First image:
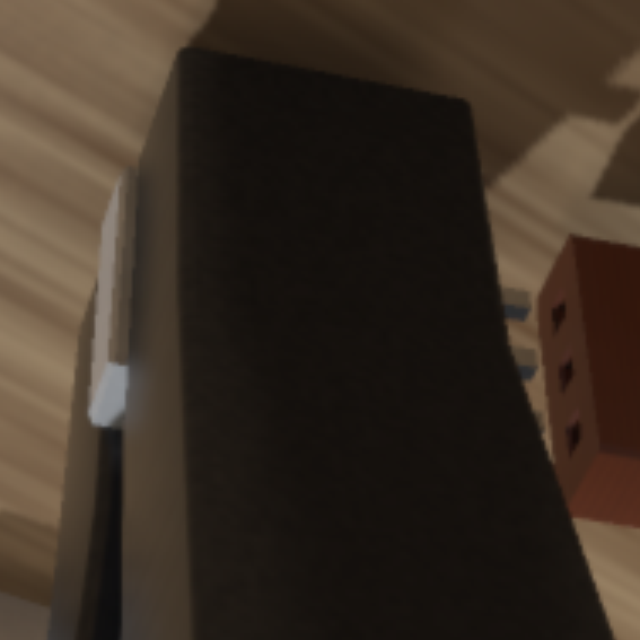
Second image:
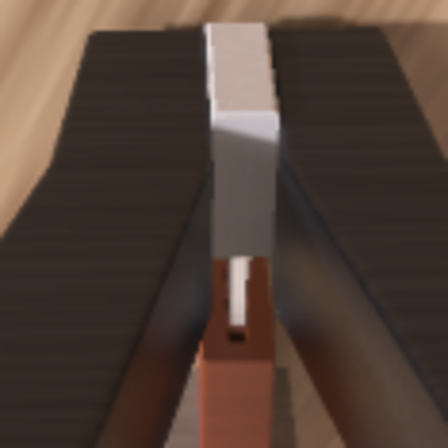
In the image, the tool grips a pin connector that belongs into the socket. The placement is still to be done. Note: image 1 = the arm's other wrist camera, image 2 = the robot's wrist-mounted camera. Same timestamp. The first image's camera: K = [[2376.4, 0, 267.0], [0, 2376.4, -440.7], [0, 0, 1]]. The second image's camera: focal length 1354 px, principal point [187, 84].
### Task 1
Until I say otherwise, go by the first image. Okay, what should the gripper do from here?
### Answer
It's lined up and straight, so slide it straight in.
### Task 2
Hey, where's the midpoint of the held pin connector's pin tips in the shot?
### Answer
[533, 365]
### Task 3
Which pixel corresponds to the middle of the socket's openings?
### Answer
[565, 370]
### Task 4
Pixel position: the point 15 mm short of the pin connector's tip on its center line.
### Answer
[235, 313]
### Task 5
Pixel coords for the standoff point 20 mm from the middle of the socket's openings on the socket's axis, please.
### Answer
[167, 300]
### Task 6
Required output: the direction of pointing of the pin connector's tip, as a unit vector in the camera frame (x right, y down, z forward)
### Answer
[0.97, 0.22, 0.15]
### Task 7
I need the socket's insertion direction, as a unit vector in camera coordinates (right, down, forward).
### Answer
[0.97, 0.22, 0.15]
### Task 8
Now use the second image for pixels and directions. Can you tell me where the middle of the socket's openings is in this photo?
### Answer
[235, 303]
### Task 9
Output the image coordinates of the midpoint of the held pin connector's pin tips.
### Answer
[234, 288]
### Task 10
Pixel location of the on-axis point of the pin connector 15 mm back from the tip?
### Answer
[238, 137]
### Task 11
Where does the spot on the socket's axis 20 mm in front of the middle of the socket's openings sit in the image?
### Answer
[240, 100]
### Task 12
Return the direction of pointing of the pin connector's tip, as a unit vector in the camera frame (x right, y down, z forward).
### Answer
[0.00, 0.82, 0.58]
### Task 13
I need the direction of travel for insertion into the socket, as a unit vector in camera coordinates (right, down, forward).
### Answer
[0.00, 0.82, 0.58]
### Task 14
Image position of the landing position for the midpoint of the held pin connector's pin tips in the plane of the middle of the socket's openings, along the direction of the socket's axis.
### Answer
[234, 303]
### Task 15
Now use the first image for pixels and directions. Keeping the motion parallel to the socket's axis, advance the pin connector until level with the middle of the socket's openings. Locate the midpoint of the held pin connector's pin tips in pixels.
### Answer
[565, 371]
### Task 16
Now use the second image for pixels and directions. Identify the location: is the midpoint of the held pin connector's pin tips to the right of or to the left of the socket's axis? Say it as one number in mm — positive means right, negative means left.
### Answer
-0.1
